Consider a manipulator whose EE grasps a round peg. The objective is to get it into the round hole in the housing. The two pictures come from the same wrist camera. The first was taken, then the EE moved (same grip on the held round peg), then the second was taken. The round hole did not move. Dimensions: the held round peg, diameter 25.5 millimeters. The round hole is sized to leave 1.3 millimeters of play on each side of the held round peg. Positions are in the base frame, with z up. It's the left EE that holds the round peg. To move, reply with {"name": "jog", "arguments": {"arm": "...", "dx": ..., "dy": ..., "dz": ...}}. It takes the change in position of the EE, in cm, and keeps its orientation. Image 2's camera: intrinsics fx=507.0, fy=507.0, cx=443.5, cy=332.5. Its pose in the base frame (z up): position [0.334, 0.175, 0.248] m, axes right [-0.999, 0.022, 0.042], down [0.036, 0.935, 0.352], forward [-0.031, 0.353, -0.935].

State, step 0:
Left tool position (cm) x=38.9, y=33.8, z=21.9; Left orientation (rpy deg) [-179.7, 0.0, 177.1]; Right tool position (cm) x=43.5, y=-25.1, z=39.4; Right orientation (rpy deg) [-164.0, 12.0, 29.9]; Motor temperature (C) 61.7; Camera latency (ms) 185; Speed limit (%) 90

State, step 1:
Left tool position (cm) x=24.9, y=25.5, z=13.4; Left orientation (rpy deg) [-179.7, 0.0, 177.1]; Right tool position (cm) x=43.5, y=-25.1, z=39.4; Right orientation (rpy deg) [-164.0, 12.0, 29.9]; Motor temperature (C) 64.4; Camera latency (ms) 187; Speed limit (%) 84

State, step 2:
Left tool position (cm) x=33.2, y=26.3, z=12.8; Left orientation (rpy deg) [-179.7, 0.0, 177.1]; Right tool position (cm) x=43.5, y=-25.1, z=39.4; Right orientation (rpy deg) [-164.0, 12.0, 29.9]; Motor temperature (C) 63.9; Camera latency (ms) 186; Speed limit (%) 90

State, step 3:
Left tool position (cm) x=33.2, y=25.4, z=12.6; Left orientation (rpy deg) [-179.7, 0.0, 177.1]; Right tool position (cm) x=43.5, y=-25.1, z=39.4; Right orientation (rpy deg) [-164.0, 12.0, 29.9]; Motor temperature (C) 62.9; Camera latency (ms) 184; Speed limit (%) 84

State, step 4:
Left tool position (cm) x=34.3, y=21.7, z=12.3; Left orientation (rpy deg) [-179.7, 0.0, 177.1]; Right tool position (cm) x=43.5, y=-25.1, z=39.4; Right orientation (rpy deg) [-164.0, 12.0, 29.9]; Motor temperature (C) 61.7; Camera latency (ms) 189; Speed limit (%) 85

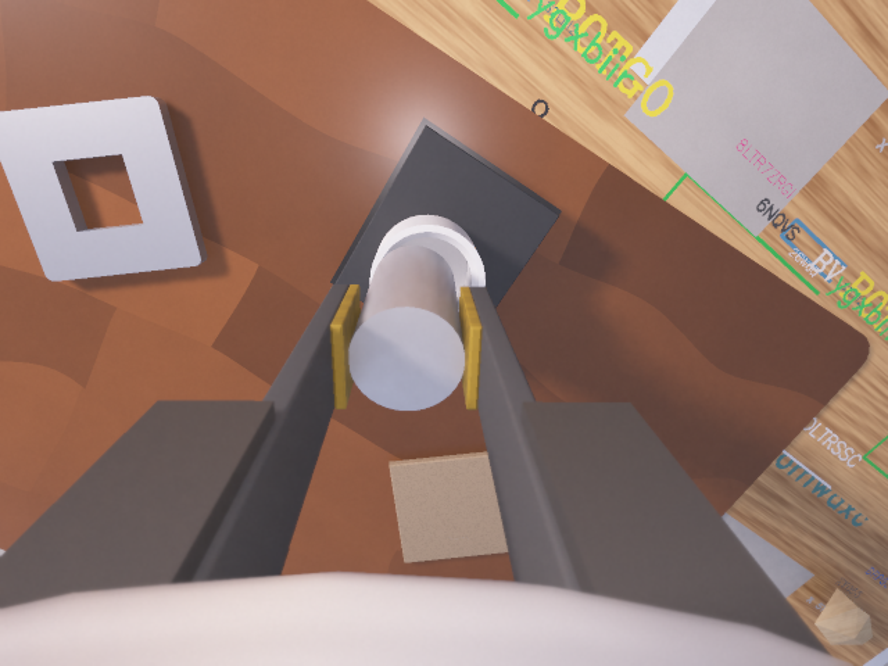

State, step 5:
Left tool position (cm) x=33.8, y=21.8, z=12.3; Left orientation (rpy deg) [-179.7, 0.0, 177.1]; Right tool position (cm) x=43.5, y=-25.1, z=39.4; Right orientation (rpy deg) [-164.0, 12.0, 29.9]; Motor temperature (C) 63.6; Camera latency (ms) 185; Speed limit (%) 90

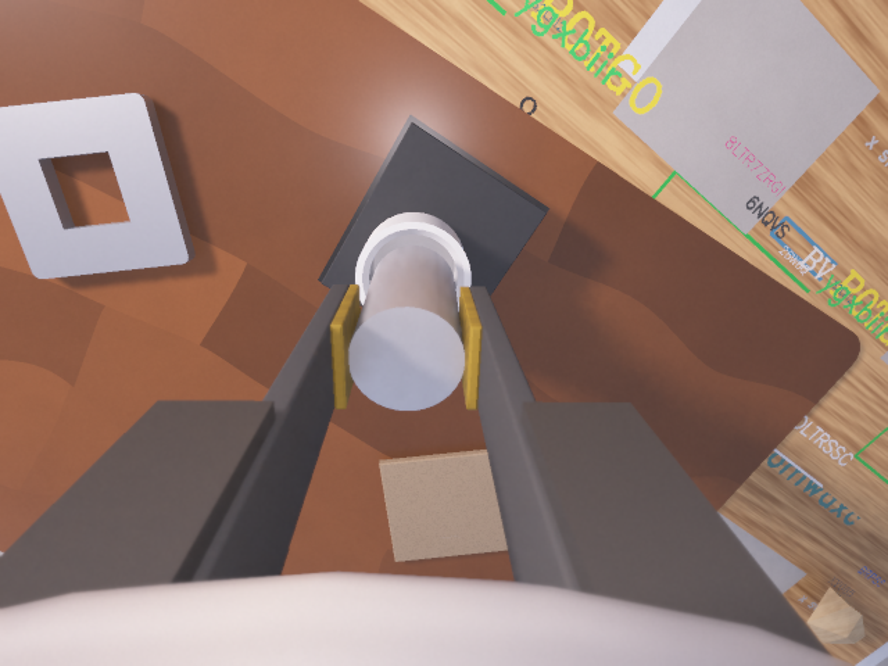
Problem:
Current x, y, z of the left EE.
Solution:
x=33.8, y=21.8, z=12.3
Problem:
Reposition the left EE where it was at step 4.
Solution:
{"name": "jog", "arguments": {"arm": "left", "dx": 0.5, "dy": -0.1, "dz": 0.0}}
